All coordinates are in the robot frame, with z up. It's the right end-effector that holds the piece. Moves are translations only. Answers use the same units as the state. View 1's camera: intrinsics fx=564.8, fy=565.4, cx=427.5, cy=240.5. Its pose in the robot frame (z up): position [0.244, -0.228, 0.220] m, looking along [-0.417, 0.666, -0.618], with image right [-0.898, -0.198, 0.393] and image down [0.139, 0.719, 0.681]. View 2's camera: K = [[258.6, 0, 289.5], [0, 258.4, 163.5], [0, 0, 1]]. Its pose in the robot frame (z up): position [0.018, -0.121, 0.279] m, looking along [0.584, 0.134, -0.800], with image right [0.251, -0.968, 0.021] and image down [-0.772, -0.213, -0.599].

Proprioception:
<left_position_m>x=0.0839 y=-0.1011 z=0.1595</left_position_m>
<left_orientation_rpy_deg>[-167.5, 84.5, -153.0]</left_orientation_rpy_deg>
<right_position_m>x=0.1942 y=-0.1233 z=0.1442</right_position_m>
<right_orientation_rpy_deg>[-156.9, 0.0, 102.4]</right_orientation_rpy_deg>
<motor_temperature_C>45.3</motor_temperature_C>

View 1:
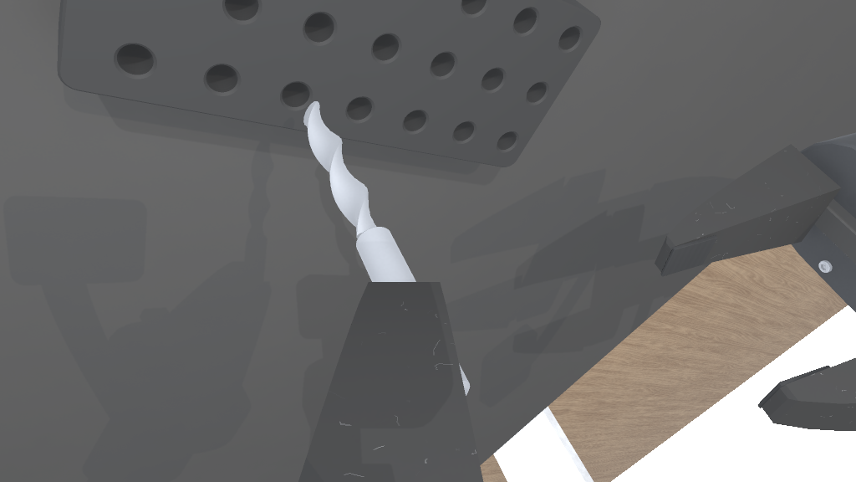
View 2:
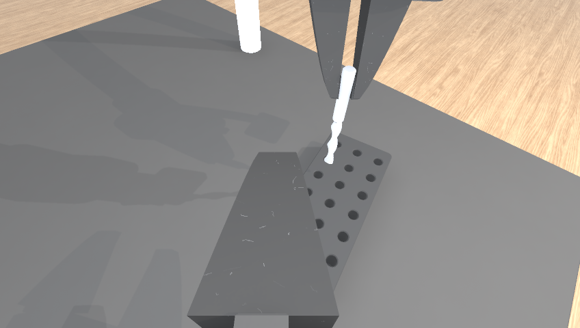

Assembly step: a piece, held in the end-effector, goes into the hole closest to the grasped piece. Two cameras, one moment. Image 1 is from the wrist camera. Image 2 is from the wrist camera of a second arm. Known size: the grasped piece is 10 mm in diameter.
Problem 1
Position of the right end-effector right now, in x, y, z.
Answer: x=0.1942 y=-0.1233 z=0.1442
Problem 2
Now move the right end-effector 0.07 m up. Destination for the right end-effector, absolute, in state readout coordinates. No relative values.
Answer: x=0.1942 y=-0.1233 z=0.2142
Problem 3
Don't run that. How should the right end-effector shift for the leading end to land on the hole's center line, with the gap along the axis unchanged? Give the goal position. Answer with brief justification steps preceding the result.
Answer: Now at x=0.1942 y=-0.1233 z=0.1442
Move by x=-0.0015 y=0.0083 z=0.0000
x: 0.1942 - 0.0015 = 0.1927
y: -0.1233 + 0.0083 = -0.1150
z: 0.1442 + 0.0000 = 0.1442
So: x=0.1927 y=-0.1150 z=0.1442
